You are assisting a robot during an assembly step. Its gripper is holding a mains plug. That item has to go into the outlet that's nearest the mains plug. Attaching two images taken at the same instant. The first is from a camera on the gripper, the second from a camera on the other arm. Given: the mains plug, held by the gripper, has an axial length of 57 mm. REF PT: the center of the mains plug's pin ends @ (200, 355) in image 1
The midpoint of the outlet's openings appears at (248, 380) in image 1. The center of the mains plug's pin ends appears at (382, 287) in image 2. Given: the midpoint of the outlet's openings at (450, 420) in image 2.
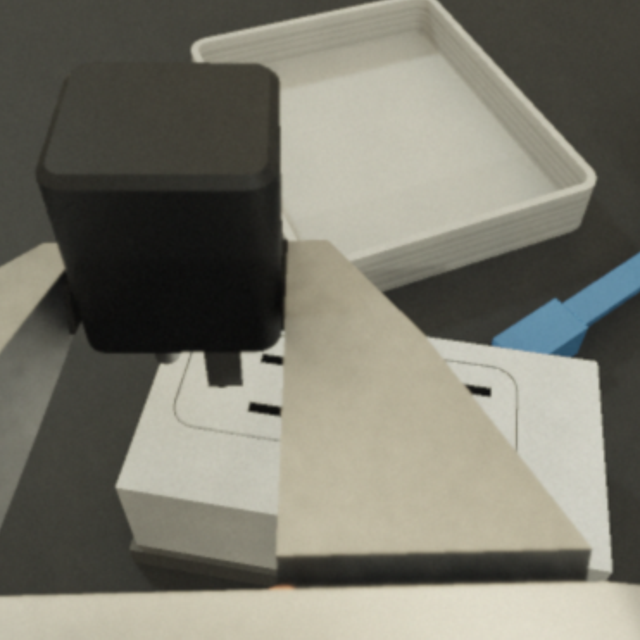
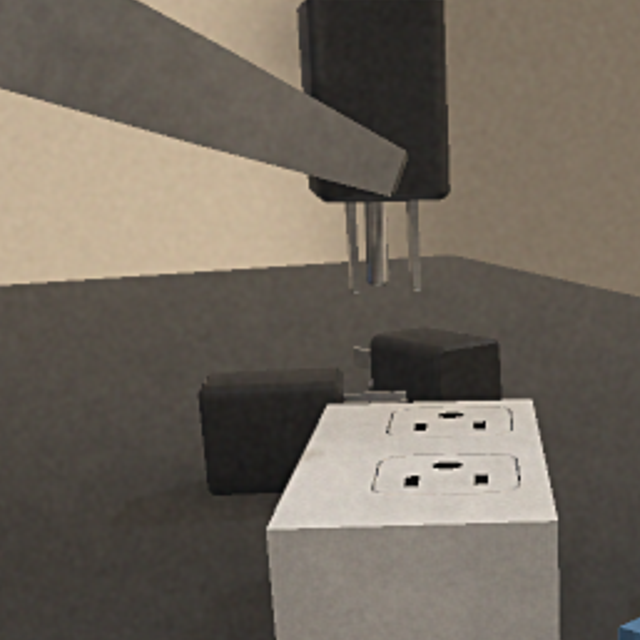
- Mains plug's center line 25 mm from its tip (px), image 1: (187, 267)
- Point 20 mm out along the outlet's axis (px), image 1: (243, 326)
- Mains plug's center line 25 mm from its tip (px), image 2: (376, 164)
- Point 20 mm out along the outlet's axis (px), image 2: (446, 328)
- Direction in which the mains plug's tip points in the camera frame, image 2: [0.02, 0.94, 0.35]
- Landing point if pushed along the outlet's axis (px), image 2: (389, 418)
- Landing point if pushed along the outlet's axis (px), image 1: (212, 431)
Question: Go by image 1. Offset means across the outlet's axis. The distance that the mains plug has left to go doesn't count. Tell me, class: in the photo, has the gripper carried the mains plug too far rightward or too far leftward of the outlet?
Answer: It has carried it too far leftward.
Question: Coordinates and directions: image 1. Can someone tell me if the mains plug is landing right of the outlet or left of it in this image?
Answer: It's landing left of it.
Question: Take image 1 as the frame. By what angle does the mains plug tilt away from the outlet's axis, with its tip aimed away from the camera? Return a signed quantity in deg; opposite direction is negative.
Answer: -0.2
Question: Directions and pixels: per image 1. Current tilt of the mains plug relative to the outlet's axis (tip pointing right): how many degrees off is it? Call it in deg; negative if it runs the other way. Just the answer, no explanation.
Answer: -0.5
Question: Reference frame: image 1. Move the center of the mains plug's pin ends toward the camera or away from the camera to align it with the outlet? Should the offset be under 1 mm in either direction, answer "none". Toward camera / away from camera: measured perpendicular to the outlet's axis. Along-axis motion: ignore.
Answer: Away
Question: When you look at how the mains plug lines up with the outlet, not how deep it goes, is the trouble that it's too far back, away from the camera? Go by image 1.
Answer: No
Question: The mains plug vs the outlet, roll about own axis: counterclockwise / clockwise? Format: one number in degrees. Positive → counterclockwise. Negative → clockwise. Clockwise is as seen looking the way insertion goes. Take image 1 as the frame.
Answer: 11.1
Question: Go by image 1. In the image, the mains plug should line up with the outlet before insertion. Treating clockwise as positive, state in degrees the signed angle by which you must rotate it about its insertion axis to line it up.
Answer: +11.1°
